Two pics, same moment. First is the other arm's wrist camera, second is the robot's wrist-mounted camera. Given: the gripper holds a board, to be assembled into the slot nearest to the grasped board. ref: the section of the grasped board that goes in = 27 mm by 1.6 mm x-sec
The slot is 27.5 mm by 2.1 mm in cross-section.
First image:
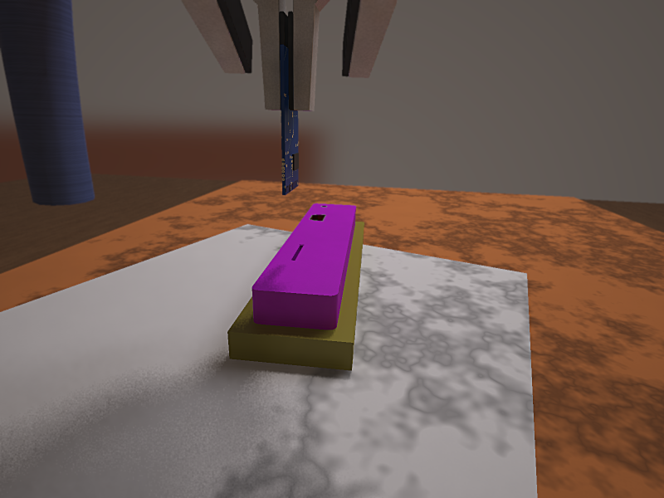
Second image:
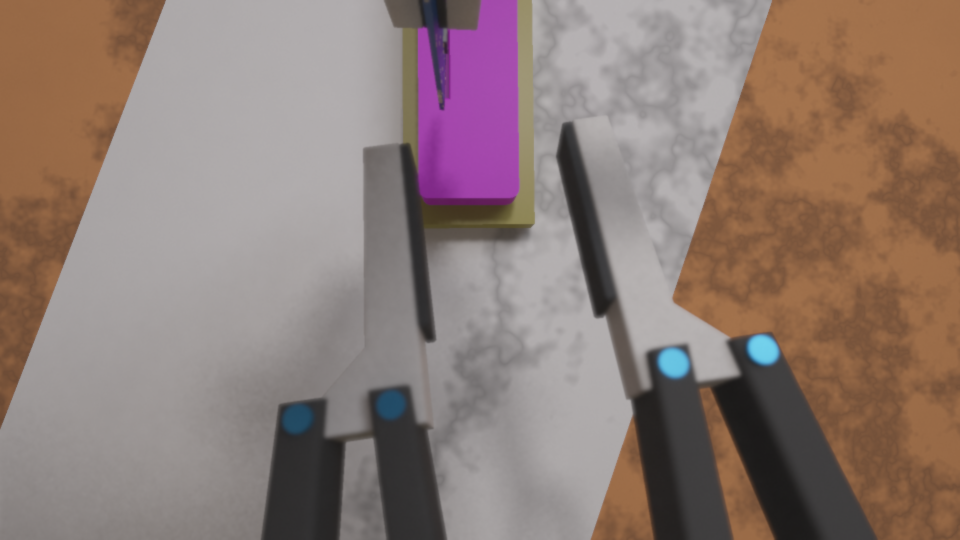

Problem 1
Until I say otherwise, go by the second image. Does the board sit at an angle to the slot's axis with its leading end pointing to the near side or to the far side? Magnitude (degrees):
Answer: 0 deg
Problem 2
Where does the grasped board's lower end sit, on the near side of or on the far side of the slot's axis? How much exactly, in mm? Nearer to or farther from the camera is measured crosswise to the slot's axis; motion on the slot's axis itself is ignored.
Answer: near side, 19.2 mm
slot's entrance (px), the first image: [297, 251]
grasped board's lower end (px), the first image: [290, 190]
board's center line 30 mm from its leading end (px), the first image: [290, 128]
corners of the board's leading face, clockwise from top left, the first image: [282, 195], [295, 186], [298, 186], [285, 195]
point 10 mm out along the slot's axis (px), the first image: [297, 235]
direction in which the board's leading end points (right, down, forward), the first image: [-0.03, 0.95, 0.32]
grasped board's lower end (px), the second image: [443, 69]
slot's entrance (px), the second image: [446, 64]
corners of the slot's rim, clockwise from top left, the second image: [443, 30], [448, 30], [449, 98], [443, 98]
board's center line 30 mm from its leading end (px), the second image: [437, 22]
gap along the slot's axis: 40.1 mm
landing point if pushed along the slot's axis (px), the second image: [447, 111]
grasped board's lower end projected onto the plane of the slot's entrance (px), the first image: [291, 263]
